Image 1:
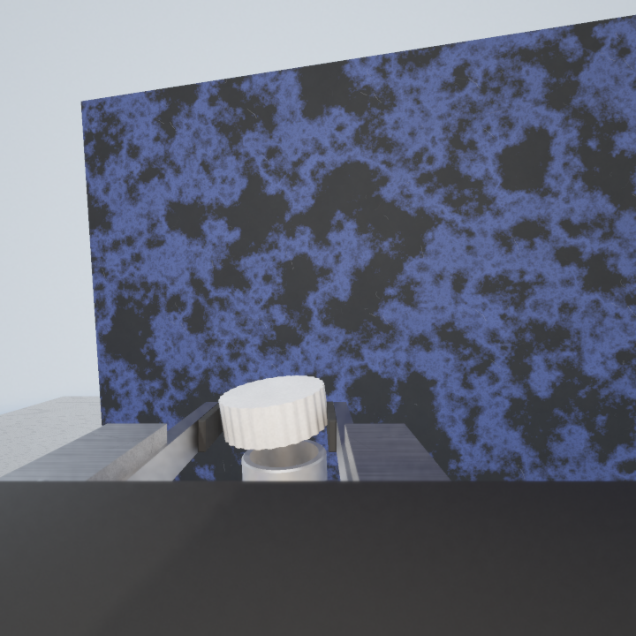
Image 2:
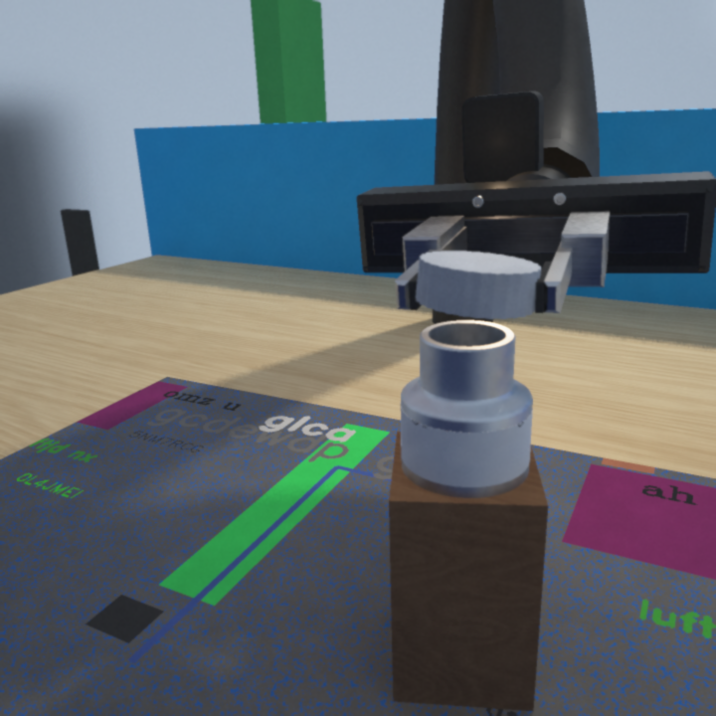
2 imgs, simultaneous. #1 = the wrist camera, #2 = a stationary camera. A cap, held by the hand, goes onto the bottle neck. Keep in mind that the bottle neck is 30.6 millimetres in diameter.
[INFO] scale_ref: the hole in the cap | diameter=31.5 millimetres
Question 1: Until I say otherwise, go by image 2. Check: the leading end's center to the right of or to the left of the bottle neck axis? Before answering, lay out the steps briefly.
Leading end at (474, 303), bottle neck at (467, 334)
Gap along the axis ≈ 10.1 mm
Pushed straight on, it lands at (473, 333)
Its miss has a component of 6.6 px to the right
Scale that way ≈ 3.14 px/mm
Offset = 6.6 / 3.14 = 2.1 mm
Answer: Right

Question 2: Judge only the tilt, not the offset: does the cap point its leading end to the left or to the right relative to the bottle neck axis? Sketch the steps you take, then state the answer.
Leading end at (474, 303)
10 mm back along its center line: (478, 272)
If it were straight, that would be at (475, 272)
The difference has a component of 3.0 px to the right
At about 3.25 px/mm, that's 3.0 / 3.25 = 0.9 mm
Its top leans asin(0.9 / 10) = 5° that way, so its leading end points to the left
Answer: Left

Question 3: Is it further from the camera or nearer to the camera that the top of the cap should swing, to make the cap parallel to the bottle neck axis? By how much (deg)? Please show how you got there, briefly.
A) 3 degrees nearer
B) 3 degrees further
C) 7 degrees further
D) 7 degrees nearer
If it were straight, the cap would be seen about 74° from end-on
It's seen about 77° from end-on
Its top leans 77 - 74 = 3° further from the camera, so its leading end points nearer to the camera
Answer: A
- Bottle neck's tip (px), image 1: (284, 452)
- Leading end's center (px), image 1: (277, 426)
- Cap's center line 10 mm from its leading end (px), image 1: (273, 399)
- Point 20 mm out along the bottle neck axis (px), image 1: (281, 398)
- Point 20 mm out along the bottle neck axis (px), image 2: (468, 273)
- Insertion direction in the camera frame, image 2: [0.04, 0.94, 0.34]
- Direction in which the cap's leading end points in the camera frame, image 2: [-0.06, 0.95, 0.32]
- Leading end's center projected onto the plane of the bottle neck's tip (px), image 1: (278, 453)

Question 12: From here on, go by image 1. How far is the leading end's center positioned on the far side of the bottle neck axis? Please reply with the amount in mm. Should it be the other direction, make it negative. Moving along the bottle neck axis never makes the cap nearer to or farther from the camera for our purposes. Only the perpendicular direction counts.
-0.8

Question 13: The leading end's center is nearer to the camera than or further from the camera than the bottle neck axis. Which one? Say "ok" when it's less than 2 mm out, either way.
ok
